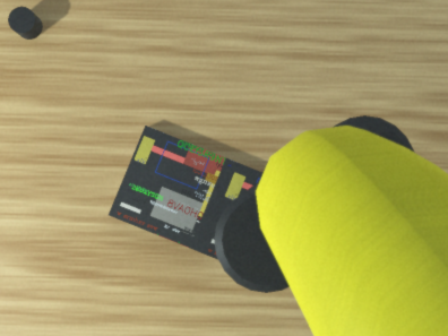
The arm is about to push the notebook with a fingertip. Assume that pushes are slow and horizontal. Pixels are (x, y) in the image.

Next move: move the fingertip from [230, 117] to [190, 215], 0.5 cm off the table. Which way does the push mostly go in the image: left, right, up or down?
down

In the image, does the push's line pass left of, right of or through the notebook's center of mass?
Through it

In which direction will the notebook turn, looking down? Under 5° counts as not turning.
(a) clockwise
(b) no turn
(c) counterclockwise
b
